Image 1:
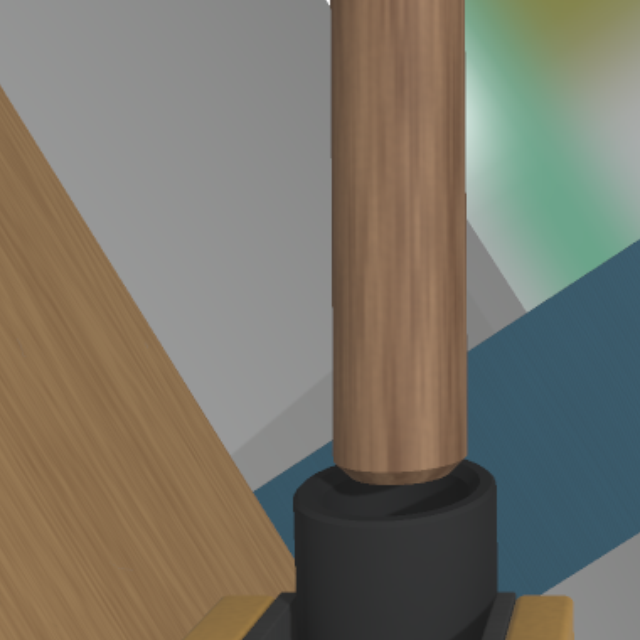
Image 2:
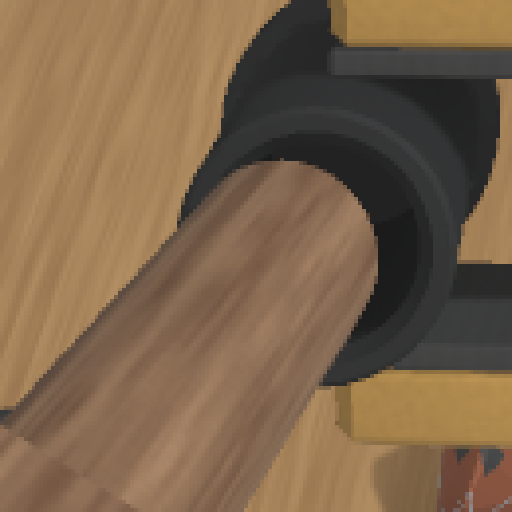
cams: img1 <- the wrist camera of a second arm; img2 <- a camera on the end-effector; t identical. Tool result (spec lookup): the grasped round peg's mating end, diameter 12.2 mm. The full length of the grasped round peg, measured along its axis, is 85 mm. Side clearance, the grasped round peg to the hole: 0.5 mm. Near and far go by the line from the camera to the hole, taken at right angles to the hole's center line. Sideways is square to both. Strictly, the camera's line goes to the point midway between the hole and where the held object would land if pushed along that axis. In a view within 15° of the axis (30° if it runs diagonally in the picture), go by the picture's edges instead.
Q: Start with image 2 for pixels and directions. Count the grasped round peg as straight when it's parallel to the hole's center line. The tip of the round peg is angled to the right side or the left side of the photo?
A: It is angled to the right side.
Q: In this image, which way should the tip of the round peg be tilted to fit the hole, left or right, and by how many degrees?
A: Left, 5 degrees
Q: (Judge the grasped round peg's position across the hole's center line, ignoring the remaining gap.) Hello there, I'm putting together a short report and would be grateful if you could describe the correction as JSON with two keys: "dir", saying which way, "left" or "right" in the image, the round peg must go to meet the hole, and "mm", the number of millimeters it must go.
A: {"dir": "right", "mm": 1.6}
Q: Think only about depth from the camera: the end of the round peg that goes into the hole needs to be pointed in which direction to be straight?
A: Away from the camera
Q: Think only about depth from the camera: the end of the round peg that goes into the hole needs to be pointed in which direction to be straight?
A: Away from the camera
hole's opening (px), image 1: (396, 484)
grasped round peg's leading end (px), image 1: (401, 471)
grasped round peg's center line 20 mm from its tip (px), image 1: (399, 254)
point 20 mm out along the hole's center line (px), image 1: (391, 266)
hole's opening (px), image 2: (315, 249)
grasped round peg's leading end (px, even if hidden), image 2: (287, 249)
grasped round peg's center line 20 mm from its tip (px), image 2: (216, 346)
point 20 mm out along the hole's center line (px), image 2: (280, 344)
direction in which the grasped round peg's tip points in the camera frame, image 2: [0.13, -0.03, 0.99]
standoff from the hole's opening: 0.6 mm
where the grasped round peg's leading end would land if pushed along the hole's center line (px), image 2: (288, 247)
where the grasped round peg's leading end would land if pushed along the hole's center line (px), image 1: (401, 478)
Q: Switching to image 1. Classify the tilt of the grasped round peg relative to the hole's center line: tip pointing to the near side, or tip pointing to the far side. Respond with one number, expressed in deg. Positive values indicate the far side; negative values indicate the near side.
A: -5
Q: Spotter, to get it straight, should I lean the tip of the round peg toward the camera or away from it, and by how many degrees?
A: Away from the camera, 5°
